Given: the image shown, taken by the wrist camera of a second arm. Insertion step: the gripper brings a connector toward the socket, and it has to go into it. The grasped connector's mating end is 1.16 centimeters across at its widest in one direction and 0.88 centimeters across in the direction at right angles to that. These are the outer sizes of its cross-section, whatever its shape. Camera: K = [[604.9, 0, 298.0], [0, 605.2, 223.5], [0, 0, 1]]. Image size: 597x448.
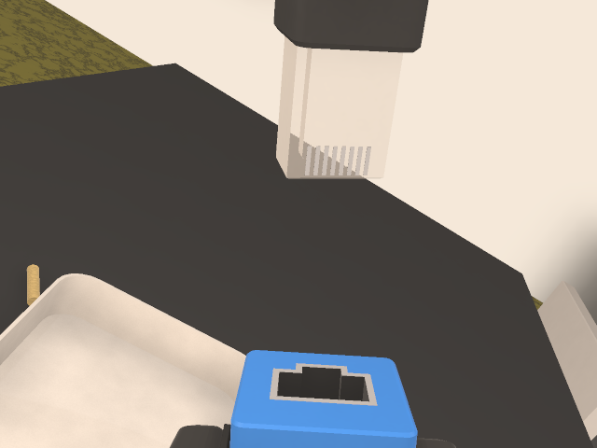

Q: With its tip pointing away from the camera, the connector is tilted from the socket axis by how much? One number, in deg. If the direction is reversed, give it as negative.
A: 14
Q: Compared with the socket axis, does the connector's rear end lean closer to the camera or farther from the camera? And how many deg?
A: 14° closer
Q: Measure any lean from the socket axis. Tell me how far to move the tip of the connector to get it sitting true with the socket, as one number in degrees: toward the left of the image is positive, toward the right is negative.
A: -3°
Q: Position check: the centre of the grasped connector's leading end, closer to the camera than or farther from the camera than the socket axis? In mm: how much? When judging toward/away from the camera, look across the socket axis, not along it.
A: 5.5 mm closer
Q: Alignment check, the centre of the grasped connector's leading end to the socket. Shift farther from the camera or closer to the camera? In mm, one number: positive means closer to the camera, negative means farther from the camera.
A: -5.5
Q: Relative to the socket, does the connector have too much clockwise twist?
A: No.
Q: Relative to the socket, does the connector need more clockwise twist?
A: Yes.
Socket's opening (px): (322, 386)
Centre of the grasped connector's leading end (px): (328, 168)
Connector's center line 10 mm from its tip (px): (337, 85)
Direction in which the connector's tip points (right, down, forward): [-0.09, 0.89, 0.44]
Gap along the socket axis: 30.8 mm
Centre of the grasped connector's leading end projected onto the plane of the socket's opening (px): (312, 405)
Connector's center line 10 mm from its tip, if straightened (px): (334, 83)
